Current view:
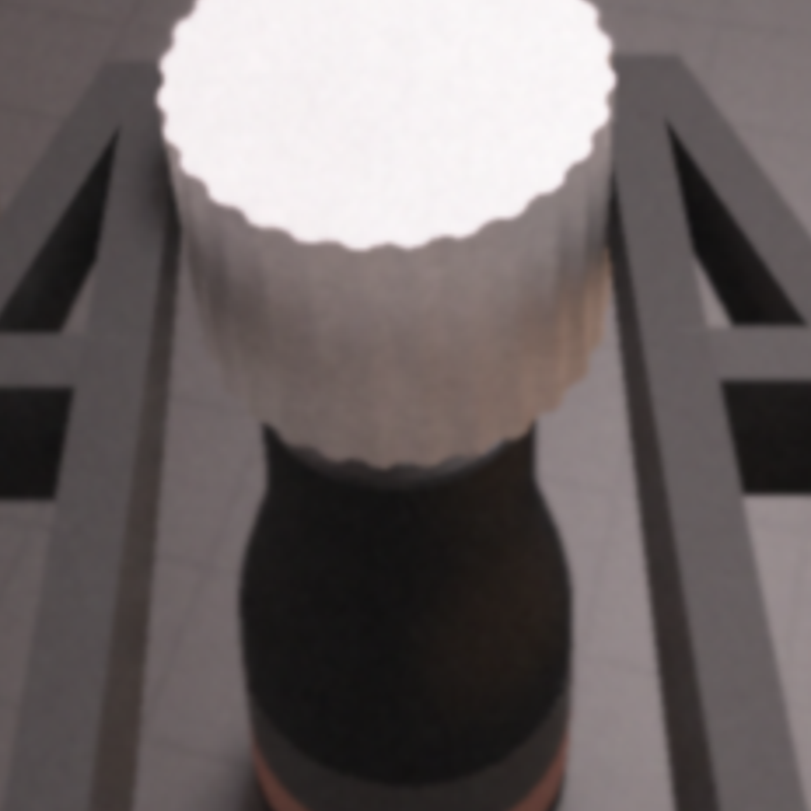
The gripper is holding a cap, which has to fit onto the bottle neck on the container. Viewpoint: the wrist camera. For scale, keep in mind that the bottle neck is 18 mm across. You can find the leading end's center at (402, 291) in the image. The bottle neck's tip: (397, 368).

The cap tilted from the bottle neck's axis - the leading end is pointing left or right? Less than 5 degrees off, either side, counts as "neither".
neither

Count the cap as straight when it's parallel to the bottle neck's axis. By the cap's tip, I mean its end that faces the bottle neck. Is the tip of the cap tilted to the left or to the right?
The tip is tilted to the right.

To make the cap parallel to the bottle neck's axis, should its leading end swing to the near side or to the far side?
Near side

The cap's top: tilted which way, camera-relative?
Toward the camera.

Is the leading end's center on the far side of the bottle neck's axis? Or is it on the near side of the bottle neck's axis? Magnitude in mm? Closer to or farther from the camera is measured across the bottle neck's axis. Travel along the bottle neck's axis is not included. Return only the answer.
5.8 mm to the near side

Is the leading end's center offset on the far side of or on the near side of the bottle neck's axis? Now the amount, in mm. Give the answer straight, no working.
5.8 mm to the near side

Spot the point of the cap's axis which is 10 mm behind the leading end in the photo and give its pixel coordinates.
(392, 173)

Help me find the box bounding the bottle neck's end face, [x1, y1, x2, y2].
[256, 263, 537, 485]

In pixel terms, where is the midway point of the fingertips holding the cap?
(391, 86)

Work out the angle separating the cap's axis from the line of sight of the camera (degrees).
39

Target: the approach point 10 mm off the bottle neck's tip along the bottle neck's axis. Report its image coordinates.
(393, 259)

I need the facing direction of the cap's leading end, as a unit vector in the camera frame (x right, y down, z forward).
[0.07, 0.77, 0.63]

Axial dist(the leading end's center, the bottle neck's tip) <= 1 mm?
No

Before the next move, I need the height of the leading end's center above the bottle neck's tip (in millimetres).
13.7

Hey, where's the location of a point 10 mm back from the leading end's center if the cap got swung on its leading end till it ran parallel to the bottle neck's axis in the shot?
(398, 166)

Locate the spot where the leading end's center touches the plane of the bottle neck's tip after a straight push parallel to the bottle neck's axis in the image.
(407, 443)

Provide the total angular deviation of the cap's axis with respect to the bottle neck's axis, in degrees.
3
